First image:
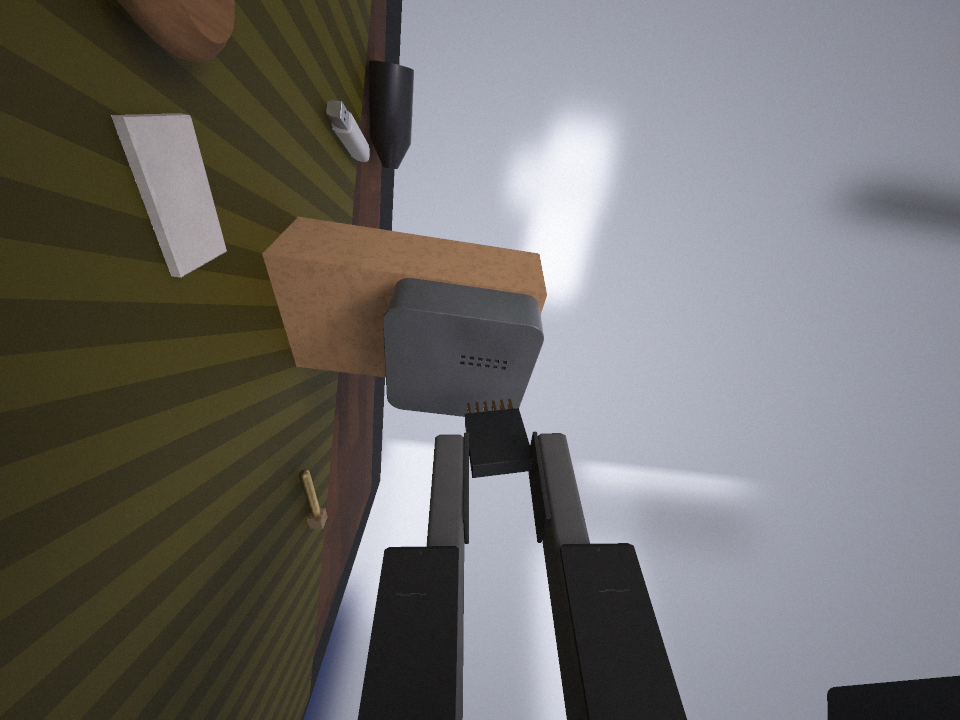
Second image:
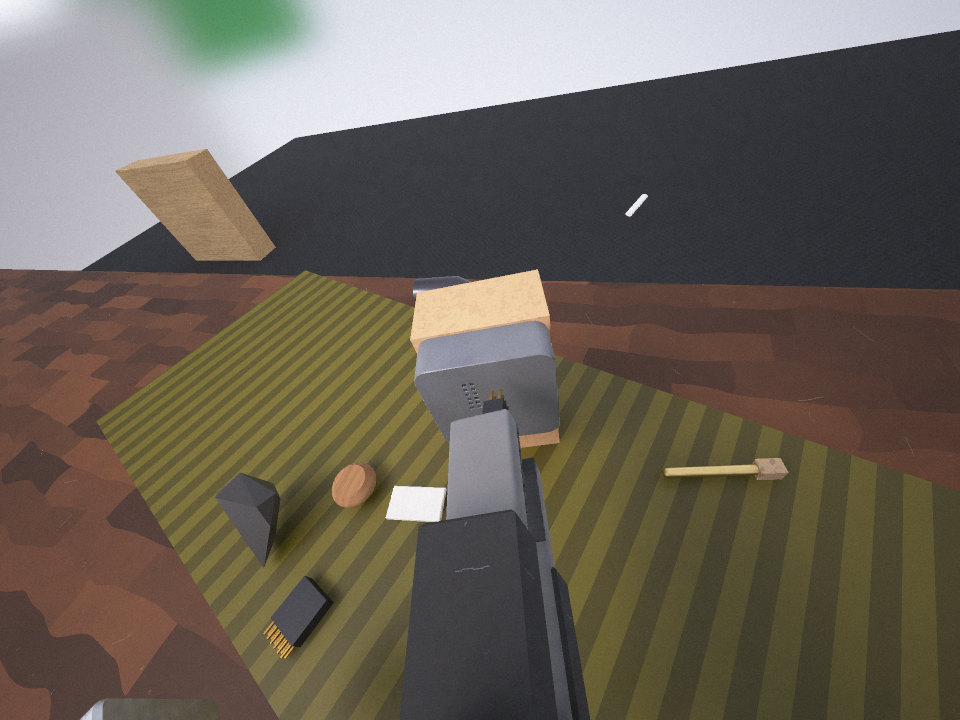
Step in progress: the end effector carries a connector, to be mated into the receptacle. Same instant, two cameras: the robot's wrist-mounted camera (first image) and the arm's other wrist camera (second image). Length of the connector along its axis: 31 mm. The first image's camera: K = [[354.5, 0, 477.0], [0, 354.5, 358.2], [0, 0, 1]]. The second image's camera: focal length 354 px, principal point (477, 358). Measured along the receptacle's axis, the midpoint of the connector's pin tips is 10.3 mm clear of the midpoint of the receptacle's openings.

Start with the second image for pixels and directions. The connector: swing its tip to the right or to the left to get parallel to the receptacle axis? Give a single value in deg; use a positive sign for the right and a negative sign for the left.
-7
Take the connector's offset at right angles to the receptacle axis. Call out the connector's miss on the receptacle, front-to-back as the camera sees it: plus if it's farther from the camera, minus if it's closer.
-6.9 mm
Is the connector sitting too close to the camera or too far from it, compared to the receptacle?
Too close
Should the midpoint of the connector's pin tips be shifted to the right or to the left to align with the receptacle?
Left
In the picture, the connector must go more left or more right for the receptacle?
More left
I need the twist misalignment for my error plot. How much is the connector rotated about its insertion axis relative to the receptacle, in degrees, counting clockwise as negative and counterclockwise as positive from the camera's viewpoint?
8°
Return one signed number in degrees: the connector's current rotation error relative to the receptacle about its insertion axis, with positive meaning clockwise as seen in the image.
-8
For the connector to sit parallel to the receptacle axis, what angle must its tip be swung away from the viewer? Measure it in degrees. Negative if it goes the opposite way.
-8
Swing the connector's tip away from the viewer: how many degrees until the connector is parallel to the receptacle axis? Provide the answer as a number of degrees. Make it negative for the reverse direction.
-8
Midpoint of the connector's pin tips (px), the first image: (488, 404)
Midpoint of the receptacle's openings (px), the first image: (483, 363)
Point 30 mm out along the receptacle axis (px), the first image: (481, 422)
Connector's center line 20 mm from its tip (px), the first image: (497, 443)
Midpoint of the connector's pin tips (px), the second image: (502, 404)
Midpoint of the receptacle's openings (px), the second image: (472, 396)
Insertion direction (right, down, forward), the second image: [-0.03, -0.74, 0.68]
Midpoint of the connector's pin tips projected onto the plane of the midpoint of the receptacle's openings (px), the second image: (500, 385)
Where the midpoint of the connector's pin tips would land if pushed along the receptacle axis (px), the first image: (489, 386)
